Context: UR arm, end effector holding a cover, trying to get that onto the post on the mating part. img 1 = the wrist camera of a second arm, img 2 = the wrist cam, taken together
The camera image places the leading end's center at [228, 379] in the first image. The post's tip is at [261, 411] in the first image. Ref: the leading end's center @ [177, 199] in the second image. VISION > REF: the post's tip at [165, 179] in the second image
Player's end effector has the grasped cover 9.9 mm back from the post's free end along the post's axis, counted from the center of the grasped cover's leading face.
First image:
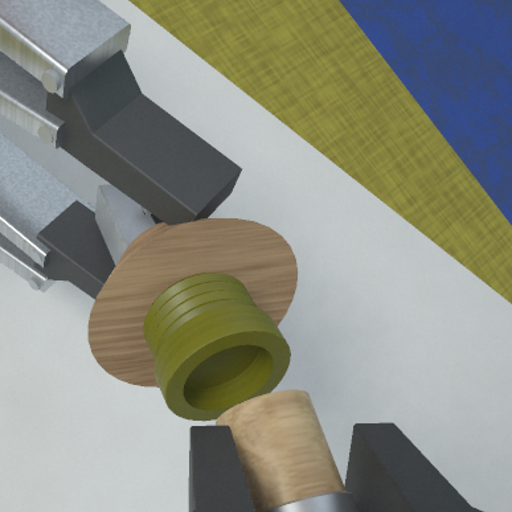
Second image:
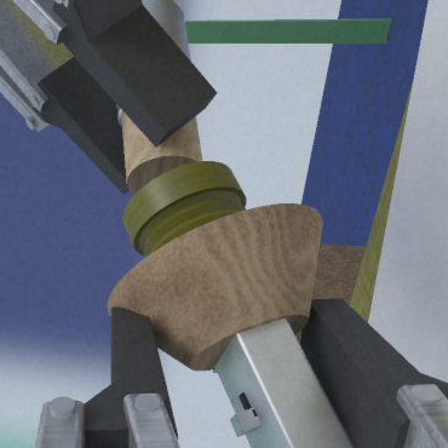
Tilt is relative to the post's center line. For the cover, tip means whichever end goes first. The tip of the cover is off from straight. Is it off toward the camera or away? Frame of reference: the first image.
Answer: toward
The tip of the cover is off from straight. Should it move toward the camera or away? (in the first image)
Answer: away
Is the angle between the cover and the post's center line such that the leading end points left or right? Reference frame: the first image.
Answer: right
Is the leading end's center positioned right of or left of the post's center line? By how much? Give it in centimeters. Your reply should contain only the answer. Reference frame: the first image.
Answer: 0.5 cm left
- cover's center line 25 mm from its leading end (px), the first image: [192, 309]
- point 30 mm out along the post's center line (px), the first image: [224, 302]
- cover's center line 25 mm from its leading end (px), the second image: [215, 277]
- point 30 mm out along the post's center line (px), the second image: [176, 273]
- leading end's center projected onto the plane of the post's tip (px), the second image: [173, 169]
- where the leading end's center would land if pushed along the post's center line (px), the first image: [240, 417]
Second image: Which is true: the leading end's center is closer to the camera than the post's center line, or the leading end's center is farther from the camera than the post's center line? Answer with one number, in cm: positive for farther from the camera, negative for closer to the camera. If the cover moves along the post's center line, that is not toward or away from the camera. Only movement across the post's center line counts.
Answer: -0.4
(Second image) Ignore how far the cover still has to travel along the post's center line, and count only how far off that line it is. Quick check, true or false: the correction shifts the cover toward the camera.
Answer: False
